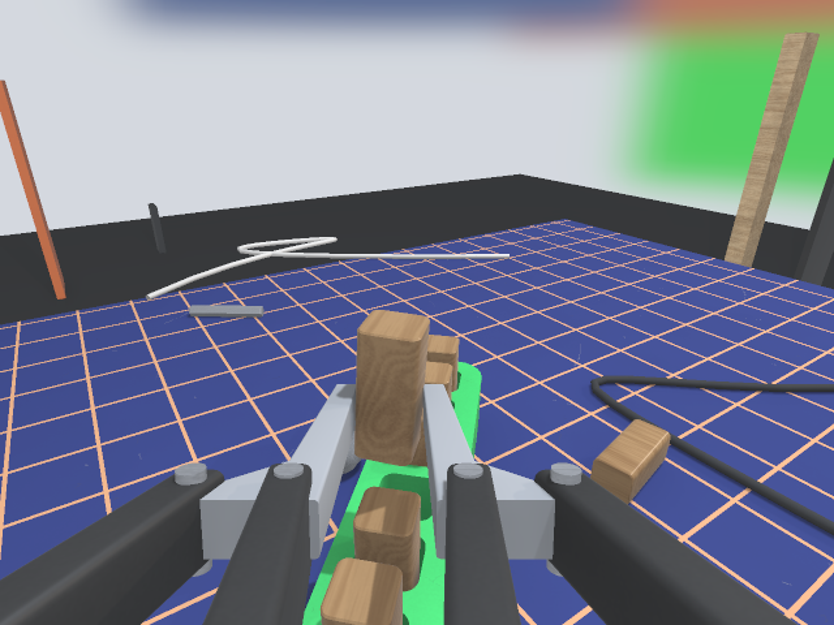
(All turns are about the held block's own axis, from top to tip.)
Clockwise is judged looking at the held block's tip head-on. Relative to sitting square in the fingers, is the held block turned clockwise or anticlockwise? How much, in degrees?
13 deg anticlockwise

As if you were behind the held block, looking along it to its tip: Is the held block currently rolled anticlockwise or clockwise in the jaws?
Clockwise

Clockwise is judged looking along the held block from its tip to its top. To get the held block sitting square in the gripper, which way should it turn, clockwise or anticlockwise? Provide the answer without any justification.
Clockwise

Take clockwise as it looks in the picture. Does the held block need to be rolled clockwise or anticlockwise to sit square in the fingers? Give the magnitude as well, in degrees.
13 deg anticlockwise
